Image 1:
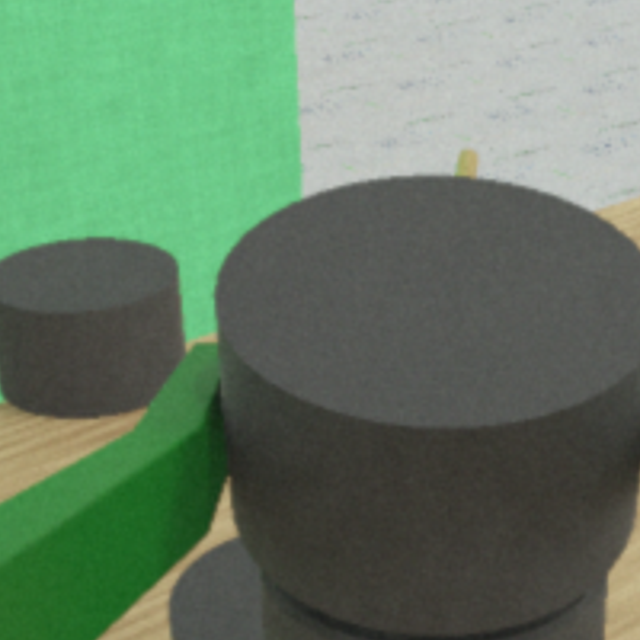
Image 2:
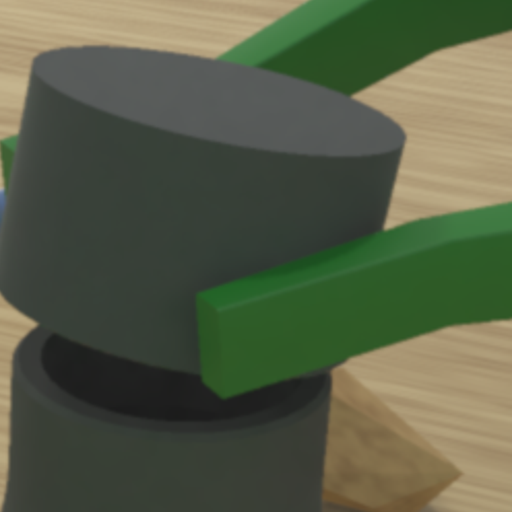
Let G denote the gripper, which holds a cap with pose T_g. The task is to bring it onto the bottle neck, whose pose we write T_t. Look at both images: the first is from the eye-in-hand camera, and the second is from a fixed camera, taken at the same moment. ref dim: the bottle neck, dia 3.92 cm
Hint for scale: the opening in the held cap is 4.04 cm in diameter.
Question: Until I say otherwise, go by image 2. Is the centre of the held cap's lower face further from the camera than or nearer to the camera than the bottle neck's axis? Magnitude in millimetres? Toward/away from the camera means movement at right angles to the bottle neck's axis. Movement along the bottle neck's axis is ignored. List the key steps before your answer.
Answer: Image 2: lower end at (172,308), bottle neck at (171,360)
Image 1: lower end at (434,490), bottle neck at (434,547)
Let g be the gap along the axis, d the offset away from image 2's camera, and s the offset to the right in image 2
s ≈ -0.3 mm
In image 2 it looks 6.4 mm out along the axis: 0.9 g + 0.44 d = 6.4
In image 1 it looks 0.0 mm across the axis (right is positive): 0.86 d - 0.52 s = 0.0
Solving: g = 7.2 mm, d = -0.2 mm
Answer: Nearer, 0.2 mm

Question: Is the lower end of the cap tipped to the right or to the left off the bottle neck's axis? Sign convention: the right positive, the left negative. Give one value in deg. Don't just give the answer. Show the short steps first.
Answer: Lower end at (172,308)
20 mm back along its center line: (206,151)
If it were straight, that would be at (181,154)
The difference has a component of 24.4 px to the right
At about 8.53 px/mm, that's 24.4 / 8.53 = 2.9 mm
Its rear end leans asin(2.9 / 20) = 8° that way, so its lower end points to the left
Answer: -8

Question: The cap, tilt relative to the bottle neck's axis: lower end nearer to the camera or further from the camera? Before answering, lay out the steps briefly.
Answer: If it were straight, the cap would be seen about 65° from end-on
It's seen about 72° from end-on
Its rear end leans 72 - 65 = 7° further from the camera, so its lower end points nearer to the camera
Answer: Nearer
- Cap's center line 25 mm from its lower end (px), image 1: (439,302)
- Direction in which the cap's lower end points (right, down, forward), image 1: [-0.03, 0.77, 0.64]
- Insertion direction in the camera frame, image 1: [0.00, 0.87, 0.49]
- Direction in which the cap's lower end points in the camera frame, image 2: [-0.17, 0.94, 0.31]
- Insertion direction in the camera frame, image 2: [-0.02, 0.92, 0.40]
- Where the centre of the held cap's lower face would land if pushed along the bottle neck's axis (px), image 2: (168,361)
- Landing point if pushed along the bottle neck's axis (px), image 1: (434,545)
